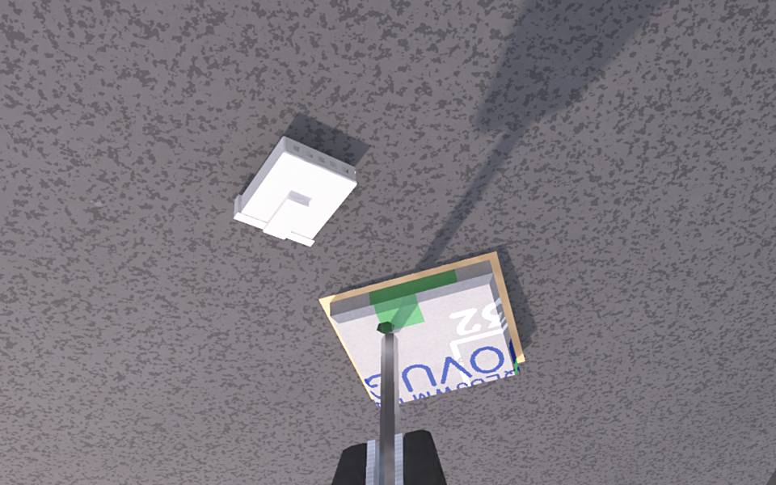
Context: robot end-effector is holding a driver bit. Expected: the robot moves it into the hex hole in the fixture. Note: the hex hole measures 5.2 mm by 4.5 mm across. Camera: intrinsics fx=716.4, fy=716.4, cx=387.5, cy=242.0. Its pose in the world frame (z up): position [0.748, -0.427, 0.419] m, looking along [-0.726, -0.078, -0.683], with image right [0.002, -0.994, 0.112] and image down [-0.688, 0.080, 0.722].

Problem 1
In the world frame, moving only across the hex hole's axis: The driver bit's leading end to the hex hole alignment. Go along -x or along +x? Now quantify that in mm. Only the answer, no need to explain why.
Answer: +x, 2.9 mm
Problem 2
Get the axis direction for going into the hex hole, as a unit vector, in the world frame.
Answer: [-0.08, -0.02, -1.00]
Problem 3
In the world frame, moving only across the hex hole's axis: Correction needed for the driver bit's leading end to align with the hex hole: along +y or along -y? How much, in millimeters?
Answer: +y, 0.9 mm
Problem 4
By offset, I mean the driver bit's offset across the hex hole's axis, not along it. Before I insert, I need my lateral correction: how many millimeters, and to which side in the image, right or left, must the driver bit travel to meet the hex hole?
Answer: 0.7 mm, left
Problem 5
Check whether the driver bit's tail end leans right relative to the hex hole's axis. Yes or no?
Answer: No
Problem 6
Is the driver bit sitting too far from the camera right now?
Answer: Yes
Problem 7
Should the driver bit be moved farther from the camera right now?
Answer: No
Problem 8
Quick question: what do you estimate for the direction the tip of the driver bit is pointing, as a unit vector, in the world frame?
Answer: [-0.34, -0.11, -0.93]
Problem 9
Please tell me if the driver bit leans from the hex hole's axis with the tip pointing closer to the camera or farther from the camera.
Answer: Farther
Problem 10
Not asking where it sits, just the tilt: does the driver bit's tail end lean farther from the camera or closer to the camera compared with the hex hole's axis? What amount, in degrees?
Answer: Closer, 16 degrees
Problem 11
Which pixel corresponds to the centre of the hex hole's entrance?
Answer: (385, 327)
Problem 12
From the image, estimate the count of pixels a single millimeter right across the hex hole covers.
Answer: 3.7
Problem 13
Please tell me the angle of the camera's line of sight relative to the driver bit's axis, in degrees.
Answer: 34 degrees
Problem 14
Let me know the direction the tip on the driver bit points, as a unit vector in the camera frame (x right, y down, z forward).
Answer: [0.00, -0.45, 0.89]
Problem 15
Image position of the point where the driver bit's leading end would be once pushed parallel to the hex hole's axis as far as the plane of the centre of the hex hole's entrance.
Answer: (389, 334)
